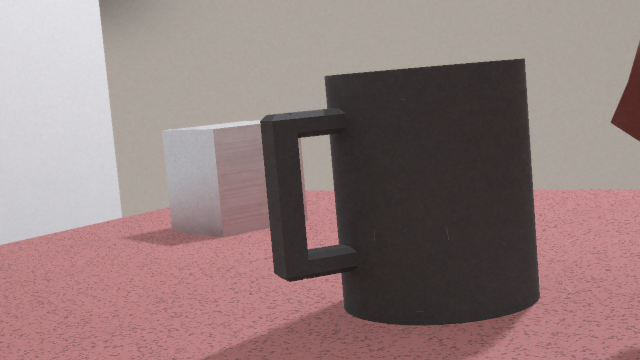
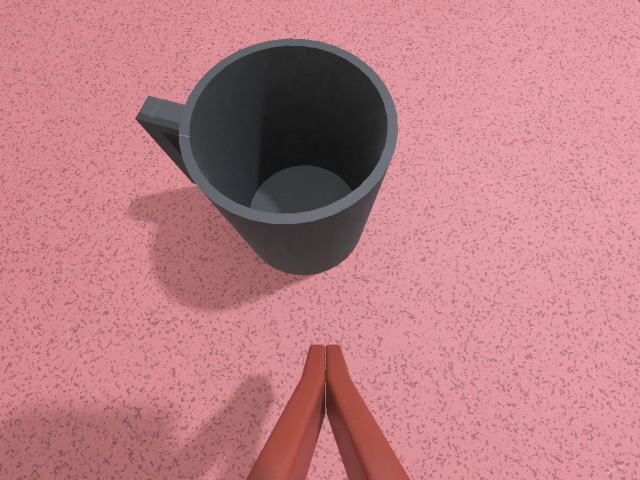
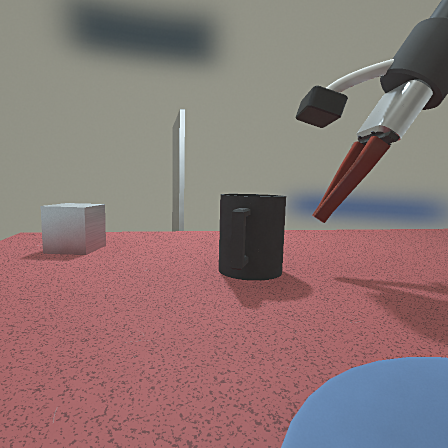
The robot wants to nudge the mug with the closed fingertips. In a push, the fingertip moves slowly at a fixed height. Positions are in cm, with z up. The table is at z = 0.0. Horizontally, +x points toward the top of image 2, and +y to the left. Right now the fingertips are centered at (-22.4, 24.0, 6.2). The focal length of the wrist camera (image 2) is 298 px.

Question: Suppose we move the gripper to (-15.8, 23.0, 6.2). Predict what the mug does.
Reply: It slides, and turns counterclockwise by about 25° (seen from above).

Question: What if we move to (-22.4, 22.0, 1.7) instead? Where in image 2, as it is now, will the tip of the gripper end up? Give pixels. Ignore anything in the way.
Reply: (364, 353)

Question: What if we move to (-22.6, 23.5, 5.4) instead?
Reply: (336, 364)
